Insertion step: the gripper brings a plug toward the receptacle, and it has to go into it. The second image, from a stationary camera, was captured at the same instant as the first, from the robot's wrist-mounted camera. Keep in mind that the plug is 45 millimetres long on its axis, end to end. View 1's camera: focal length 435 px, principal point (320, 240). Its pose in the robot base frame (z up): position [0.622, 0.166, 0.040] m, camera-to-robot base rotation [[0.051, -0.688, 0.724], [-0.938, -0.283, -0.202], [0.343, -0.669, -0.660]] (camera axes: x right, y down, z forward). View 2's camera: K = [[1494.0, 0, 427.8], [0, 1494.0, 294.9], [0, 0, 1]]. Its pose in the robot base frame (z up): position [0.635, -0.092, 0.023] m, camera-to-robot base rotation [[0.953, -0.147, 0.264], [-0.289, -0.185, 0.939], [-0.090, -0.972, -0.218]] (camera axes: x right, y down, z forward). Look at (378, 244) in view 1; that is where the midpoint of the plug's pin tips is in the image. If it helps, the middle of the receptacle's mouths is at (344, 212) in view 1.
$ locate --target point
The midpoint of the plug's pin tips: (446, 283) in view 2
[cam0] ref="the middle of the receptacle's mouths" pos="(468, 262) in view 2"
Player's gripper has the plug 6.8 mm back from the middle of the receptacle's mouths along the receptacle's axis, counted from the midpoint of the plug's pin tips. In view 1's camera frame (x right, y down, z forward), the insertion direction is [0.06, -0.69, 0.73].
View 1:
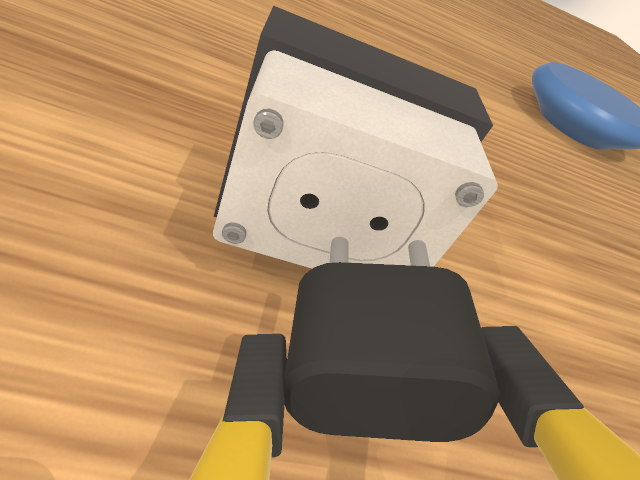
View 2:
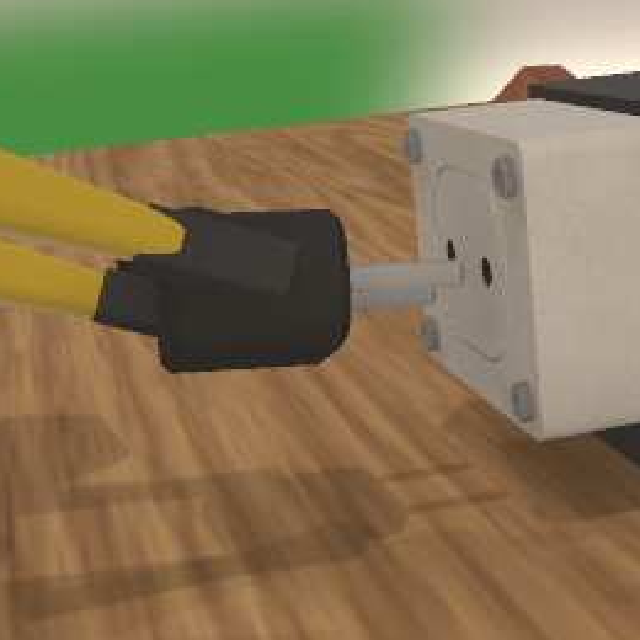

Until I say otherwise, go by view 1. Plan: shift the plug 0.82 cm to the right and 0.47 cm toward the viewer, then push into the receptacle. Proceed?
No. That move goes the wrong way. Swing the plug's rear end 6° away from the viewer, pivoting on its leading end. Roll it 20° clockwise, as seen from its rear end. Shift the plug 0.82 cm to the left and 0.47 cm toward the viewer. Then guide it straight in.
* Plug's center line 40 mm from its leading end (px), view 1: (386, 385)
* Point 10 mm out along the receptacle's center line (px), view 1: (344, 239)
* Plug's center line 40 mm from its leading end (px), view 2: (192, 296)
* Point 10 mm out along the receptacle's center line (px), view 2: (410, 270)
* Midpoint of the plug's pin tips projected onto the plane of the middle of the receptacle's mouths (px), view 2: (487, 277)
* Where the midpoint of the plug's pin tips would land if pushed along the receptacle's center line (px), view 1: (377, 226)
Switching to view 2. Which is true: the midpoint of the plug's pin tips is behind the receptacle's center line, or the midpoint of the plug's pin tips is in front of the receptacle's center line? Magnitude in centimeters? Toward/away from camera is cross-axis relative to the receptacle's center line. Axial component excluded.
In front, 0.90 cm
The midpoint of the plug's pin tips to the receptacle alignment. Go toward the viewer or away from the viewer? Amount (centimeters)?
Away, 0.90 cm
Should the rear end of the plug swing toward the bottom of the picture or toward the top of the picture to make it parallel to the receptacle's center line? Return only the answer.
Down
